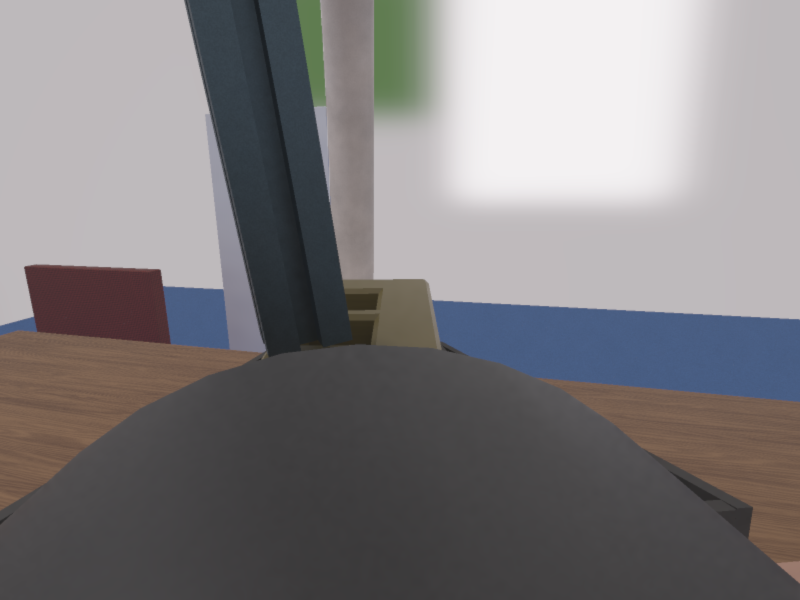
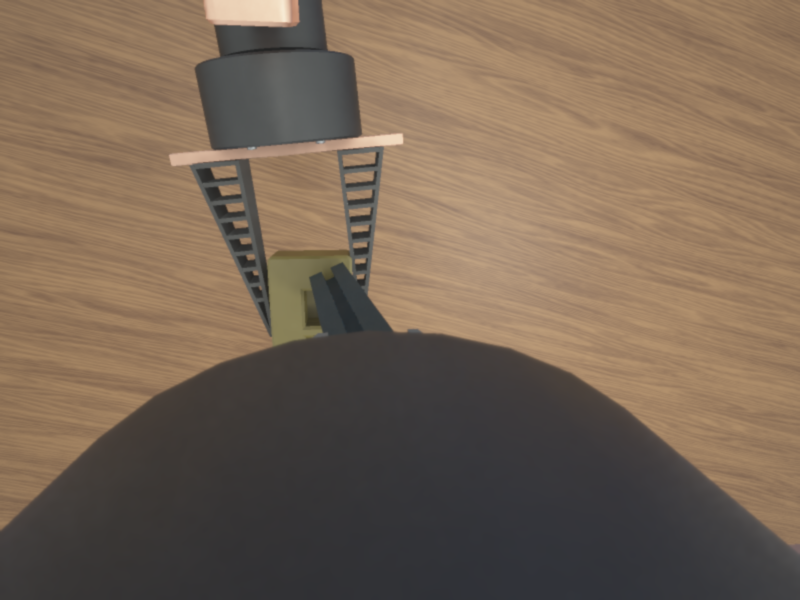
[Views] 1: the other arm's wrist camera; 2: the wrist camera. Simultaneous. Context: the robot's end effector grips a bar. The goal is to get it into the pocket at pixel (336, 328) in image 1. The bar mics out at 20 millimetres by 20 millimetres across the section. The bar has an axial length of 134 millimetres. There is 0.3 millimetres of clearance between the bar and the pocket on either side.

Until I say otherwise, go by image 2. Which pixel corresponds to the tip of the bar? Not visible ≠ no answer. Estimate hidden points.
(333,285)
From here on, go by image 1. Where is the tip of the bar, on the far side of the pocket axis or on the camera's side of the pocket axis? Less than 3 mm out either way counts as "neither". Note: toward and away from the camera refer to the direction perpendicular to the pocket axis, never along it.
camera's side
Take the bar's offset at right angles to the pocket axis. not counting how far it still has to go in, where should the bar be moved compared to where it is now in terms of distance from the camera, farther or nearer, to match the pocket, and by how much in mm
farther, 12 mm
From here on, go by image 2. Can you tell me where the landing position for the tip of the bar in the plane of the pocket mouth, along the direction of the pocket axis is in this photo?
(333,284)
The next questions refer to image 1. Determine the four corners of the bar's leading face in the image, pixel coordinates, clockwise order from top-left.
(260,335), (332,317), (352,339), (270,361)
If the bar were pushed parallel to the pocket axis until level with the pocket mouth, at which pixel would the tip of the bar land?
(305,348)
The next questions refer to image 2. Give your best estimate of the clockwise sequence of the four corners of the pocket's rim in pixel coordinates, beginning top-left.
(303,291), (341,290), (342,325), (305,327)
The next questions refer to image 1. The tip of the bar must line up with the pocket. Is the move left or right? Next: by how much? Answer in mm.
right, 9 mm
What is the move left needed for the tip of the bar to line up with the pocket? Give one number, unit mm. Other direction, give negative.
-9
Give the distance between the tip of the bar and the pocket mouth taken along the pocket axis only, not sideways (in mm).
3 mm
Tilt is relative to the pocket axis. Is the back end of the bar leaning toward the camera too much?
No
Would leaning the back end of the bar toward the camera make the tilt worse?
No
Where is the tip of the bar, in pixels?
(304,337)
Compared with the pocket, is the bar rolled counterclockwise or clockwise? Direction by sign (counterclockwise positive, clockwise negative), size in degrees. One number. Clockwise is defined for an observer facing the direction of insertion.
22.6
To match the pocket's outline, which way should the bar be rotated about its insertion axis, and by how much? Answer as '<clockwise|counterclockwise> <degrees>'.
clockwise 22.6
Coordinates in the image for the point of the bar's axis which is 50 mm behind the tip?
(263,132)
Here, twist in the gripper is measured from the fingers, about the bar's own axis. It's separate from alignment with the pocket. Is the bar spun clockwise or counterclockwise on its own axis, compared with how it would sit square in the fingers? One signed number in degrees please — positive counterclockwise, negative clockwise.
21.2
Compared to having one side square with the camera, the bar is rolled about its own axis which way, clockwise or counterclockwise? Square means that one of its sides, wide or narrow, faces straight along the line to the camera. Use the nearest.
counterclockwise
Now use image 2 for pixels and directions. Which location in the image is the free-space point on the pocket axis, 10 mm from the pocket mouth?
(322,313)
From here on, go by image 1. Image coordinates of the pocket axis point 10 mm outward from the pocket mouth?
(334,295)
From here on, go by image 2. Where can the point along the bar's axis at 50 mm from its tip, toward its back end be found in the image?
(343,307)
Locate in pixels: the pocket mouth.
(323,308)
